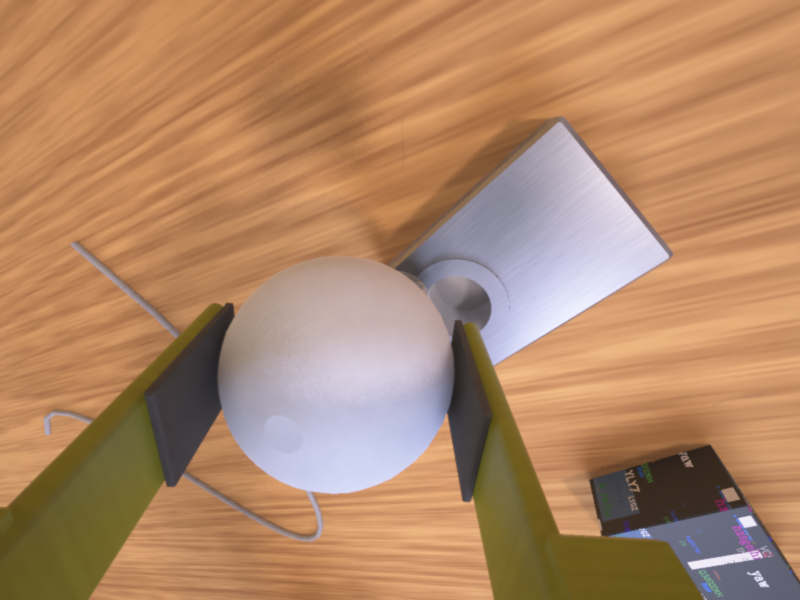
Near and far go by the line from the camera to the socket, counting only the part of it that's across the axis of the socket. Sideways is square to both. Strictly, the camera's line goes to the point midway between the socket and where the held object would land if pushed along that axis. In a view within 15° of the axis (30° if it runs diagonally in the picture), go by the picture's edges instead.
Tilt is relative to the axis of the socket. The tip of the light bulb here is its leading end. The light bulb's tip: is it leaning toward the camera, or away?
away

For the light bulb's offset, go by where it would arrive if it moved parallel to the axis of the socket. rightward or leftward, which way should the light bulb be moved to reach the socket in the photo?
rightward

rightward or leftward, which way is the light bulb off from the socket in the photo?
leftward
